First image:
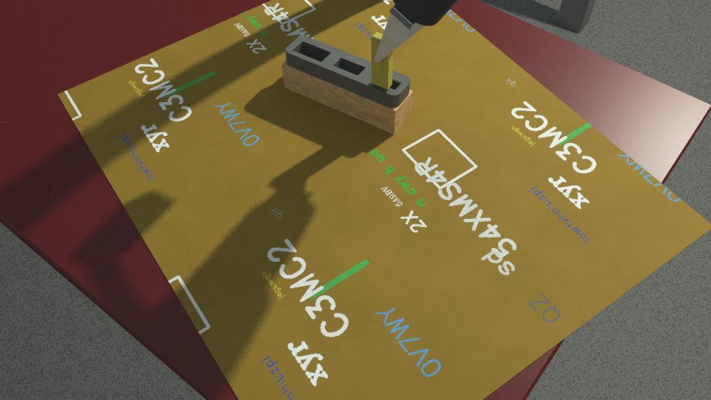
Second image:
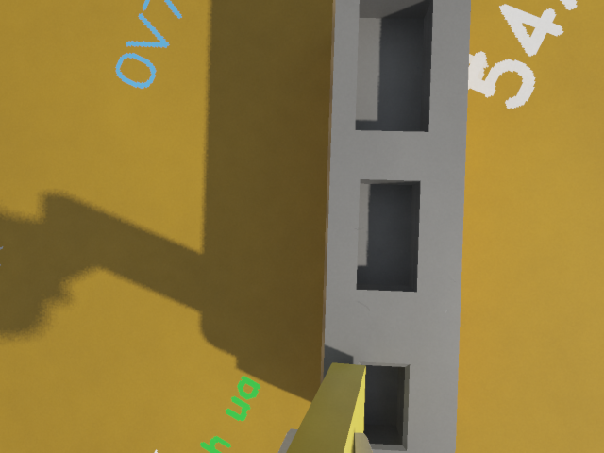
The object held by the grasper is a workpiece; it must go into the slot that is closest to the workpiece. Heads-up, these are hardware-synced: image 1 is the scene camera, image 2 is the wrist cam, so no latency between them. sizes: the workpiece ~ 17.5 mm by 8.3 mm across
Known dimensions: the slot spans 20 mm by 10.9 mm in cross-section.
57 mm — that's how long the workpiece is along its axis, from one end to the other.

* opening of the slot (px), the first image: [388, 82]
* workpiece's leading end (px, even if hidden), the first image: [381, 84]
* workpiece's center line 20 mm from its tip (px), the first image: [382, 68]
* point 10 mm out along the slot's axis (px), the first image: [389, 73]
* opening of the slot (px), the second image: [382, 406]
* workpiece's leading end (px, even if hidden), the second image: [348, 398]
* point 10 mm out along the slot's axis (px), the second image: [386, 420]
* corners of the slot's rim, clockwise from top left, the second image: [362, 366], [405, 368], [402, 447], [359, 444]
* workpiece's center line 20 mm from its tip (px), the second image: [339, 427]
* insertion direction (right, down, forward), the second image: [0.06, 0.00, 1.00]
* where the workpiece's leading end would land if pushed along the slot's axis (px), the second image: [347, 395]
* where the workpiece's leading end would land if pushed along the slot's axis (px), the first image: [381, 86]
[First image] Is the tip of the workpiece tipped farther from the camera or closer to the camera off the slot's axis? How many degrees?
6 deg farther
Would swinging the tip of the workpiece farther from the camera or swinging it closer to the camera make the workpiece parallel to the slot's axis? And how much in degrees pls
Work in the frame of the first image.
6 deg closer
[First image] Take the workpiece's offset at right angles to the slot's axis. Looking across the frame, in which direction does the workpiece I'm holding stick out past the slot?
To the left.
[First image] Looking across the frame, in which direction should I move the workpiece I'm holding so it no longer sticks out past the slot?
To the right.
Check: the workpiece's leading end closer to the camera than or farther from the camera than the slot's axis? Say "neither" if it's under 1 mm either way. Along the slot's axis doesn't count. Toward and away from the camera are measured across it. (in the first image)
closer
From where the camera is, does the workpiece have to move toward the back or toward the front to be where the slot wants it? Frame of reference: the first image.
back
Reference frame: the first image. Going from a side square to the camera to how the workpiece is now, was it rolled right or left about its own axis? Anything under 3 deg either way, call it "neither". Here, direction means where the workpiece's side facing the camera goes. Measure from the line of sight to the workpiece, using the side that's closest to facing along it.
left
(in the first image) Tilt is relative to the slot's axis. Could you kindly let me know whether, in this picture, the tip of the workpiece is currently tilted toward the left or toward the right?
The tip is tilted toward the right.
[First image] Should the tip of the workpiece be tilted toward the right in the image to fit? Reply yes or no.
no
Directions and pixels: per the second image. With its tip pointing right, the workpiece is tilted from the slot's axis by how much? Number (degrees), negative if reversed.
7
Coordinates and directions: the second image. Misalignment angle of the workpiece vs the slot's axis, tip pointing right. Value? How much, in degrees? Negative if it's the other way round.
7
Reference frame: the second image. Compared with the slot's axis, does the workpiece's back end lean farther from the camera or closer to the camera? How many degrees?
2 deg closer
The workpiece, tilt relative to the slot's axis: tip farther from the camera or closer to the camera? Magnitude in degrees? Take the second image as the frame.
2 deg farther
